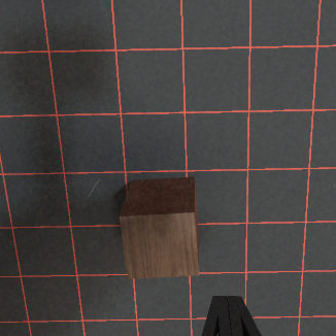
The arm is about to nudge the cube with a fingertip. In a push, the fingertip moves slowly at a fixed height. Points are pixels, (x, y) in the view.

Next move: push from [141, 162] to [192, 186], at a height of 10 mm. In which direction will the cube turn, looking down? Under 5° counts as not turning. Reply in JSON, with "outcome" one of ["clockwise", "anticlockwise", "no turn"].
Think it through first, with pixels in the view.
In the view, it goes mostly right.
The center of mass is at [163, 224]. Projected to the push's height, it's at [164, 215].
The push's line passes above the center of mass.
Pushing right, above the center of mass, turns it clockwise.
Answer: {"outcome": "clockwise"}
